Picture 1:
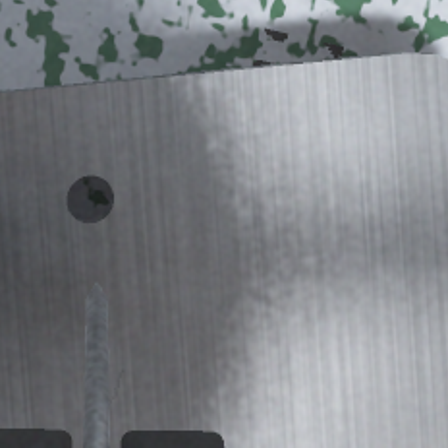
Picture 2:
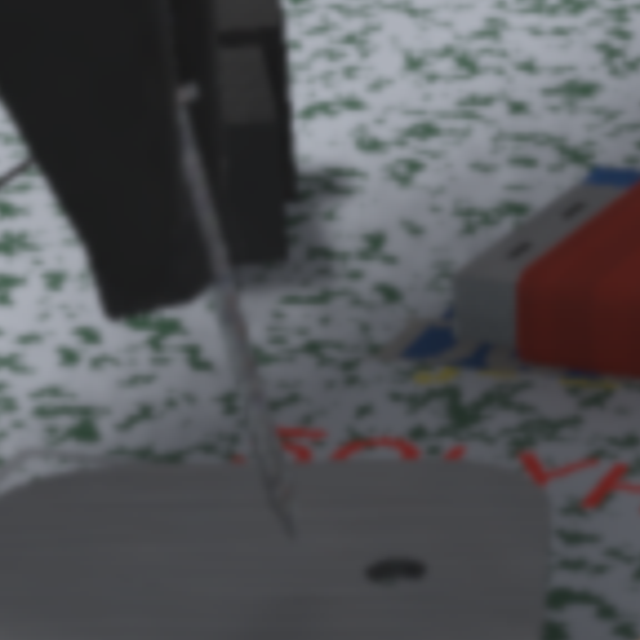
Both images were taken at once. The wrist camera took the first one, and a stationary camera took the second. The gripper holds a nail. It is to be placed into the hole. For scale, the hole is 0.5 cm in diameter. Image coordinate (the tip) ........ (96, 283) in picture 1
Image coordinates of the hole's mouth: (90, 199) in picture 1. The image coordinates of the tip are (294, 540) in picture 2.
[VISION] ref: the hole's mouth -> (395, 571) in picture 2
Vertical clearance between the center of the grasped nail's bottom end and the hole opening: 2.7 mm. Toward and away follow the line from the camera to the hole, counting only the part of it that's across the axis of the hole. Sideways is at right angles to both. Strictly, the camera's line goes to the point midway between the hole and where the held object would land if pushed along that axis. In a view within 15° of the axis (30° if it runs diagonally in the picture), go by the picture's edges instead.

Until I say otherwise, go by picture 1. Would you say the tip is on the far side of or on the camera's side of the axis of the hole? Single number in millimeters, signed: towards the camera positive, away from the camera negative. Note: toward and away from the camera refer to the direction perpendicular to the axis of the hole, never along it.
-7.0

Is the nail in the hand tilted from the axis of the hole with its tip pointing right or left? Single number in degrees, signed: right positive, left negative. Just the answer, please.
15

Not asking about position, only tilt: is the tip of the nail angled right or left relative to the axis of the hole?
right

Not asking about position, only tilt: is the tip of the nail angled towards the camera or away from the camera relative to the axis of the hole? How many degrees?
towards, 7°

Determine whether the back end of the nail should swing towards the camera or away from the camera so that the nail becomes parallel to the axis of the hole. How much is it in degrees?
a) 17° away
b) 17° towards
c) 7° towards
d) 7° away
c

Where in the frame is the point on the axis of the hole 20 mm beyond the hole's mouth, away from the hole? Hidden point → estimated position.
(129, 257)

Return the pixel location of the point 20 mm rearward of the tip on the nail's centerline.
(96, 418)

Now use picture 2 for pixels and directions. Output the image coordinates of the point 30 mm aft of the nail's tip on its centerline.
(187, 171)

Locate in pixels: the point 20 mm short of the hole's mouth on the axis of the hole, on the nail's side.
(380, 334)

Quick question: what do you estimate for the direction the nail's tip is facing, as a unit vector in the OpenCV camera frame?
[0.25, 0.92, 0.31]

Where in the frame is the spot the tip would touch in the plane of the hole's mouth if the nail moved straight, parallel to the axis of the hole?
(297, 571)

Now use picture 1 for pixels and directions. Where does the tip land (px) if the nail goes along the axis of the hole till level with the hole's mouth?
(92, 275)
